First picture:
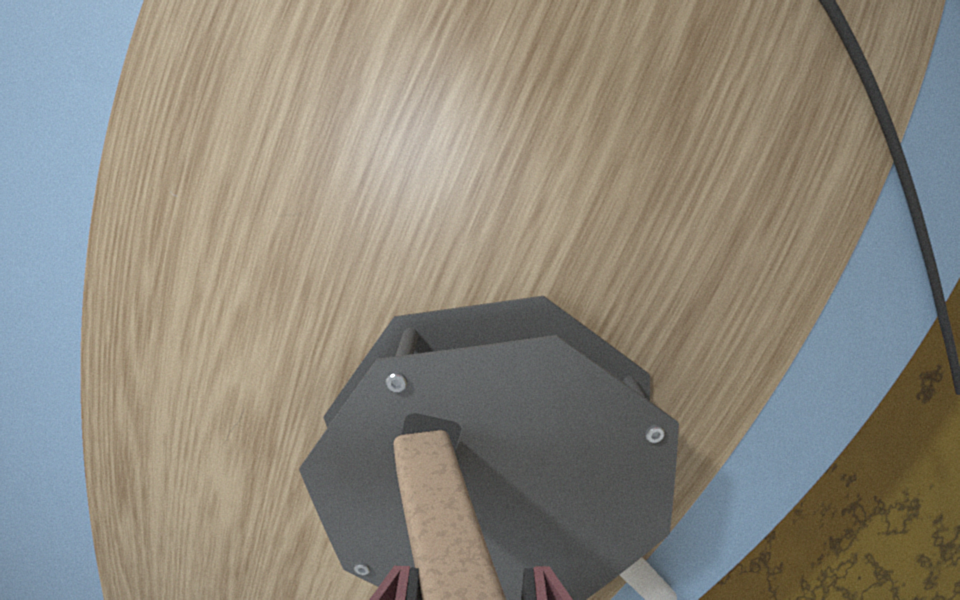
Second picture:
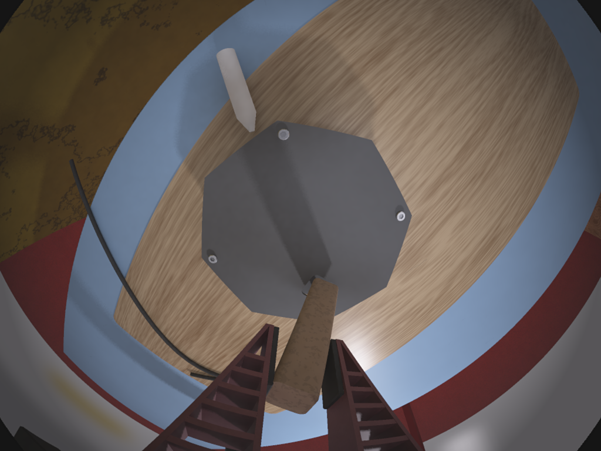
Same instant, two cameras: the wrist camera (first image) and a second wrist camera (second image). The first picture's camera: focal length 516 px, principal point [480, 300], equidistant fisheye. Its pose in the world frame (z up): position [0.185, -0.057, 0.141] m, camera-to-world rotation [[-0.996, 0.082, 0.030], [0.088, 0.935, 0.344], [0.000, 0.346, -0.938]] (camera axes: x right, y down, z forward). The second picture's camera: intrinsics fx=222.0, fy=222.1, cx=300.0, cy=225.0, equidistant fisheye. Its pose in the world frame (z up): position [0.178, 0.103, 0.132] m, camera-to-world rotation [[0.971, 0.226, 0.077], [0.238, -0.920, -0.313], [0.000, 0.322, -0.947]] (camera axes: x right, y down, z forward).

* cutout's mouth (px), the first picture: [429, 440]
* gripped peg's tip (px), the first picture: [422, 454]
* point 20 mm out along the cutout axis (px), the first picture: [423, 485]
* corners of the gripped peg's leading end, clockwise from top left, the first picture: [392, 436], [448, 429], [450, 471], [397, 478]
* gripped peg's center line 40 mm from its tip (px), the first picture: [451, 562]
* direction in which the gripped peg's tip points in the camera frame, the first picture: [-0.24, -0.36, 0.90]
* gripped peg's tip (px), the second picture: [322, 292]
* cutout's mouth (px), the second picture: [318, 289]
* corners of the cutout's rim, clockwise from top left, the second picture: [314, 273], [337, 285], [321, 303], [299, 292]
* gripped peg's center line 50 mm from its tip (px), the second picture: [305, 350]
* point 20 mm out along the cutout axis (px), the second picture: [320, 310]
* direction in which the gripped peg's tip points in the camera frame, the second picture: [0.22, -0.21, 0.95]
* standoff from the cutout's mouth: 0.48 cm
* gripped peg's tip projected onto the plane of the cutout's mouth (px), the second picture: [321, 287]
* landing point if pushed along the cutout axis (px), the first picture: [424, 444]
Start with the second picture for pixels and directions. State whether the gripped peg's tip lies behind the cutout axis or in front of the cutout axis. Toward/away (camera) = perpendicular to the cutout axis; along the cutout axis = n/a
in front
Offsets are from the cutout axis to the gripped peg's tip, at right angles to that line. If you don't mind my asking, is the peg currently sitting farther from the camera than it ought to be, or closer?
closer
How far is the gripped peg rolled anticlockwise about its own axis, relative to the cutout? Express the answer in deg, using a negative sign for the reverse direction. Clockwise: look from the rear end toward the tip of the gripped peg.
14
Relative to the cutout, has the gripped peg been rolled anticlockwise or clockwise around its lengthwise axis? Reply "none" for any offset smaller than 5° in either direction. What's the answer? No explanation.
anticlockwise
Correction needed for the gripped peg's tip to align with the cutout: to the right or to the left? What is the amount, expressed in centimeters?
left, 0.22 cm
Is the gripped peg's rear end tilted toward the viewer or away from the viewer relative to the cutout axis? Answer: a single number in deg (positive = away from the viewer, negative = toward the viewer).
-8
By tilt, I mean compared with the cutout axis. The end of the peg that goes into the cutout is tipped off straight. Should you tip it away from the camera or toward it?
toward
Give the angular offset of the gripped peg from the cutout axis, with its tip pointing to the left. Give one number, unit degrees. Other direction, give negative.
-12
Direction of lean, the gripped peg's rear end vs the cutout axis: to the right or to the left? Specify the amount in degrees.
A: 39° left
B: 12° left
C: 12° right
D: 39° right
B
